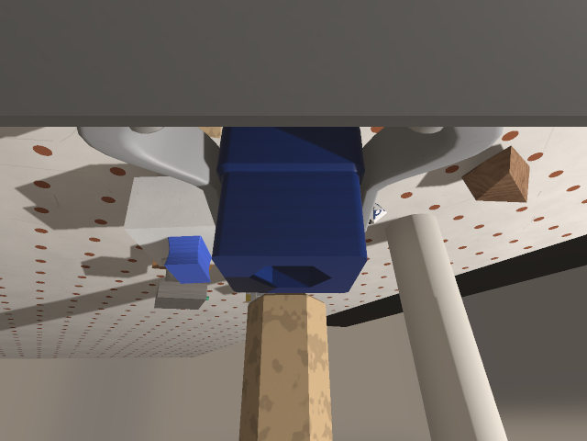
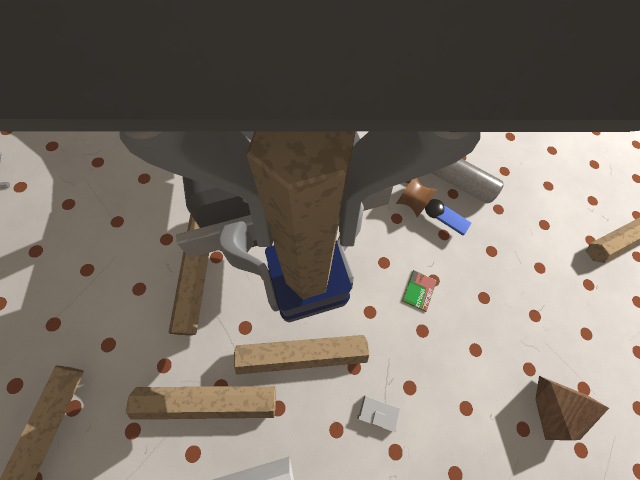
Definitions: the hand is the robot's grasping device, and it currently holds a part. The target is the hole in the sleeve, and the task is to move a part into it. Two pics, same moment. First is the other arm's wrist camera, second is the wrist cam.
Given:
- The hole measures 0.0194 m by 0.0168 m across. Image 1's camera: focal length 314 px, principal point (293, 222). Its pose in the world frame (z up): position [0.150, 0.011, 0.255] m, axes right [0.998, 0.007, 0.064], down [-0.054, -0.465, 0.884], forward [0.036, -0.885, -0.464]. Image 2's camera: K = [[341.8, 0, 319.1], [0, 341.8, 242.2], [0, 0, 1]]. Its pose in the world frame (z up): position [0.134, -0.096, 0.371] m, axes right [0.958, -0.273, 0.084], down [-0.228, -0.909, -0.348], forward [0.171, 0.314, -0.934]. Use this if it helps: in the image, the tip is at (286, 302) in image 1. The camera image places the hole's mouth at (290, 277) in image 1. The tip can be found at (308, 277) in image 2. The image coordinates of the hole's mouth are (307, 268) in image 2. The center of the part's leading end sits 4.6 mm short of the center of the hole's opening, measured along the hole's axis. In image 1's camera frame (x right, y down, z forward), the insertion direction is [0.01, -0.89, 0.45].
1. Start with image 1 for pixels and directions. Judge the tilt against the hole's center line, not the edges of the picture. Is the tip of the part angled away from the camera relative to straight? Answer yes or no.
yes
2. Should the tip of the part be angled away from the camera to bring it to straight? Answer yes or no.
no
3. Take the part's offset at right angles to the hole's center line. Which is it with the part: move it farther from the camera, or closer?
Move it closer to the camera, 4.6 mm.
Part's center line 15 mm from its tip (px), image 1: (286, 371)
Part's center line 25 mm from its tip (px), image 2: (307, 258)
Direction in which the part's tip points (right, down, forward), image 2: [-0.02, 0.35, 0.94]
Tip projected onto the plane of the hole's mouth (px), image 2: (308, 279)
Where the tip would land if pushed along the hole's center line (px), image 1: (287, 283)
